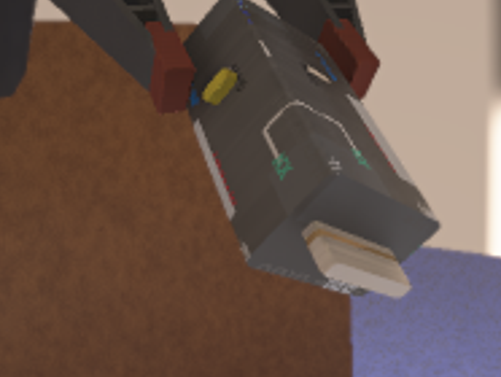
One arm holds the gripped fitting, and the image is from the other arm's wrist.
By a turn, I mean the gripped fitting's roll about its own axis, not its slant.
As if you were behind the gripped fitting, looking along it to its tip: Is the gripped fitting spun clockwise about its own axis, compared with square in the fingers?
No

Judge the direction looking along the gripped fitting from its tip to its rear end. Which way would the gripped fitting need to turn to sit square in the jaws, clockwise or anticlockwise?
Anticlockwise
